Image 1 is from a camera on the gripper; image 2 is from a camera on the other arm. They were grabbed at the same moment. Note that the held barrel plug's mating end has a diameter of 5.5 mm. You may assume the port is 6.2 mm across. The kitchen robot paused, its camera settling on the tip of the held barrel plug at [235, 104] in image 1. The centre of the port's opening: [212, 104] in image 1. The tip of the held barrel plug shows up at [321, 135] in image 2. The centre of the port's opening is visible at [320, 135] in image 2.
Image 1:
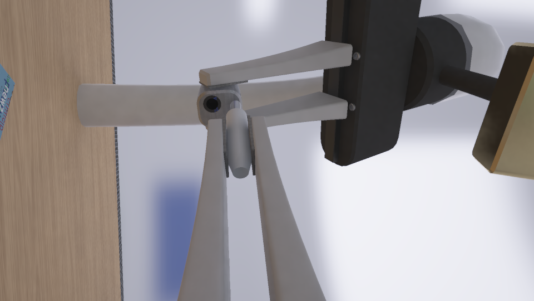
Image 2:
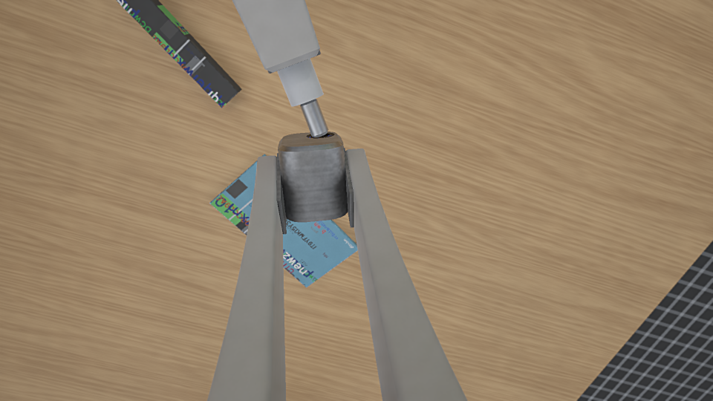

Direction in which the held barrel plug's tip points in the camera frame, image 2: [0.34, 0.88, 0.34]

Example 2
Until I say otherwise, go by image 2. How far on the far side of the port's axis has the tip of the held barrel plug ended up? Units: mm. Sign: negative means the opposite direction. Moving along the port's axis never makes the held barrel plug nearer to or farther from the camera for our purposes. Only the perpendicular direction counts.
-12

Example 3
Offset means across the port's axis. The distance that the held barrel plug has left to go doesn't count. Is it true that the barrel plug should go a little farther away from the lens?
Yes
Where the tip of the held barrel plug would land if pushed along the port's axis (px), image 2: [321, 143]
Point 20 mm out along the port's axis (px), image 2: [315, 72]
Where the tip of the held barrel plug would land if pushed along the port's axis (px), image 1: [235, 102]

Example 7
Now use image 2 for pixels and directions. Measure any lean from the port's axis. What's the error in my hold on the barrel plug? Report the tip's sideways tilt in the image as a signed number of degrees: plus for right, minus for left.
17°

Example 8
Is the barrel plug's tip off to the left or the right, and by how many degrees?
The right, 17°
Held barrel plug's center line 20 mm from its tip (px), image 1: [237, 127]
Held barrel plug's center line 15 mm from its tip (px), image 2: [302, 87]
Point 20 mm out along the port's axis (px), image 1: [211, 117]

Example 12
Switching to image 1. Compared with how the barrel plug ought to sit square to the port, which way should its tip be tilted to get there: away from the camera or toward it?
Away from the camera

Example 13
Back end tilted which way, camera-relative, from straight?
Away from the camera.
